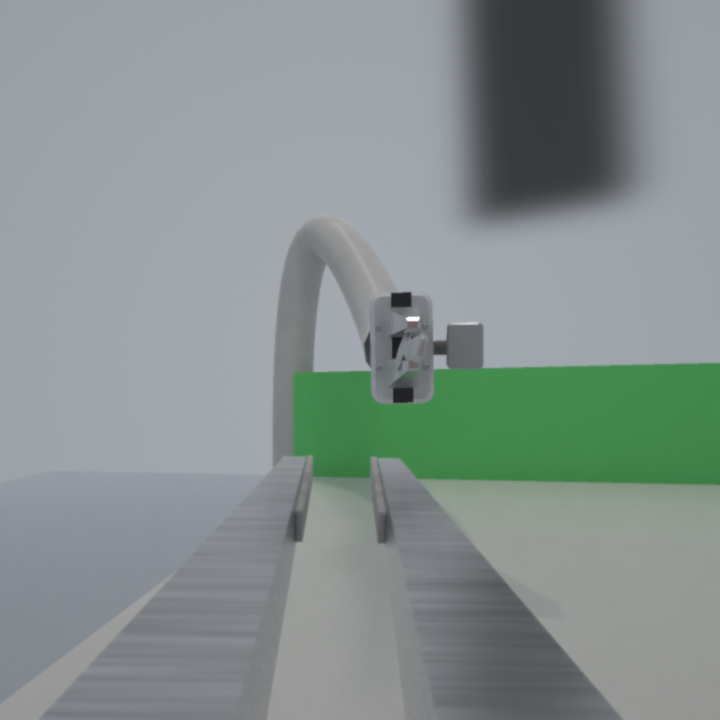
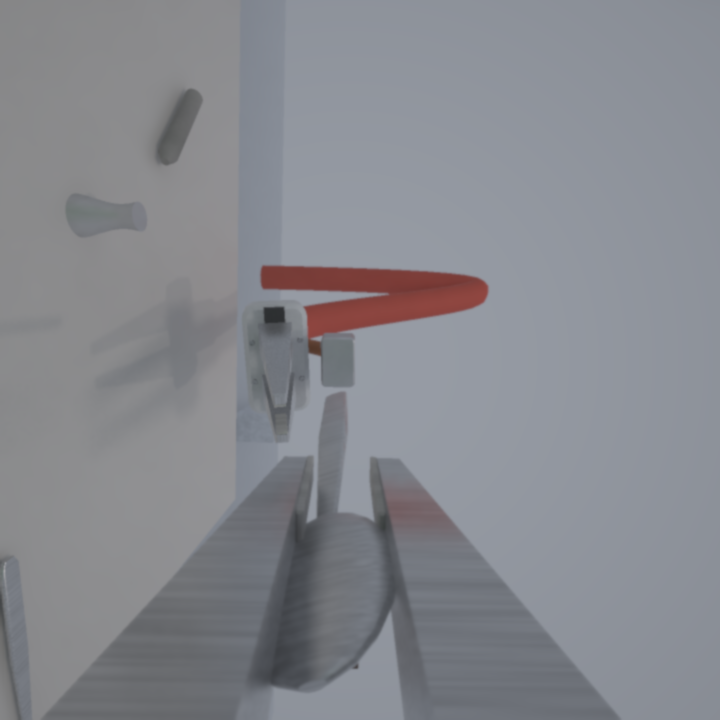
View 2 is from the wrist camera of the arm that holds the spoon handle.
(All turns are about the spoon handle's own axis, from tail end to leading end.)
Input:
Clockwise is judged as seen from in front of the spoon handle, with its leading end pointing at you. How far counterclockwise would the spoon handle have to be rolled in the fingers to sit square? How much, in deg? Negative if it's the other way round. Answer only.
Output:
19

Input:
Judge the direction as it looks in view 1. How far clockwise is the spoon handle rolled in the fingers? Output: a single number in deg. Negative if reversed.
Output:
19

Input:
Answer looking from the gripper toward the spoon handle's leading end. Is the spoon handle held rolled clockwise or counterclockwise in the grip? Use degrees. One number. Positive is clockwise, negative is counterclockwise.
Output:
-19

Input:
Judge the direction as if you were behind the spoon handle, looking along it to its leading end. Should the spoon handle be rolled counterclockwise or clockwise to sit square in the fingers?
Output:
clockwise
